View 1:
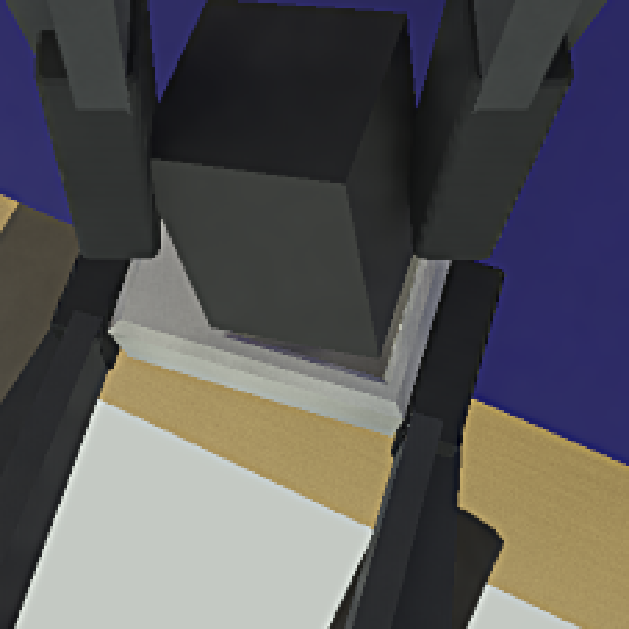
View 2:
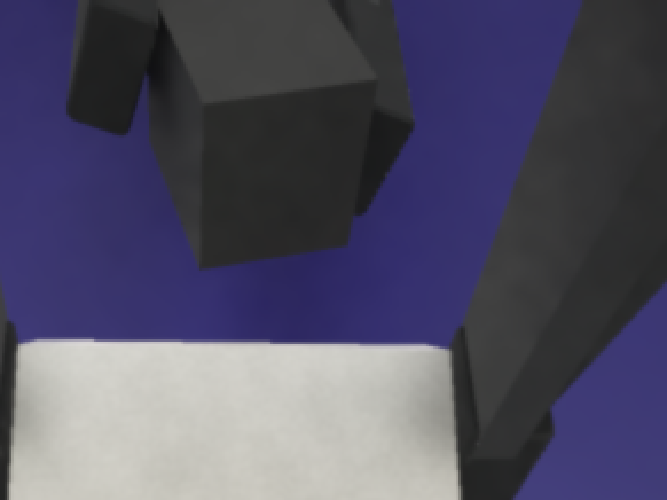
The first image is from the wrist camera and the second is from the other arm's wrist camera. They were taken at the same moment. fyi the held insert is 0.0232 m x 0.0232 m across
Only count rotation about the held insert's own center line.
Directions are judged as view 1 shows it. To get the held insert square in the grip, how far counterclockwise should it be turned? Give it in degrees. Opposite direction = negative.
19

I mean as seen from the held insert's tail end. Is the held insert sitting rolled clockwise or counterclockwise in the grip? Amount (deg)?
19° clockwise

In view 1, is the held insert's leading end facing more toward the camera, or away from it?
away
